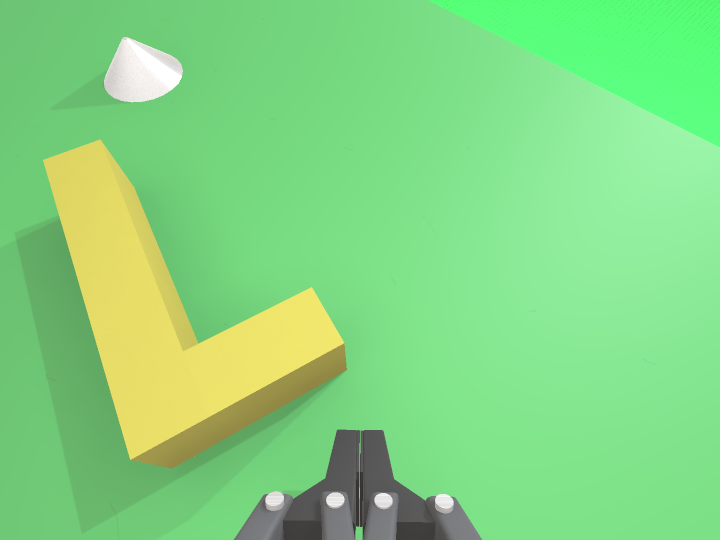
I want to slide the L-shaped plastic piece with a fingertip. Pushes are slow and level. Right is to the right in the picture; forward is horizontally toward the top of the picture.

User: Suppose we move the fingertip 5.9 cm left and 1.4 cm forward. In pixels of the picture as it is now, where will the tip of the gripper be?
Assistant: (187, 410)

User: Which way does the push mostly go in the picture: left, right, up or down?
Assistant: left

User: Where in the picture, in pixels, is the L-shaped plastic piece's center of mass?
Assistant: (166, 305)

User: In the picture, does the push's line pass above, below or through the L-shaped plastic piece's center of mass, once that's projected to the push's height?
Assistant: Below it

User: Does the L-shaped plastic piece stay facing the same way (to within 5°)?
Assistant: No

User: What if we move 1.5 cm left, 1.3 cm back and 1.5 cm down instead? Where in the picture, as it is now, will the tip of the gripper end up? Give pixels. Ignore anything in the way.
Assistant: (317, 500)

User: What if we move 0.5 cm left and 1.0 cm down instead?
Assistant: (344, 458)
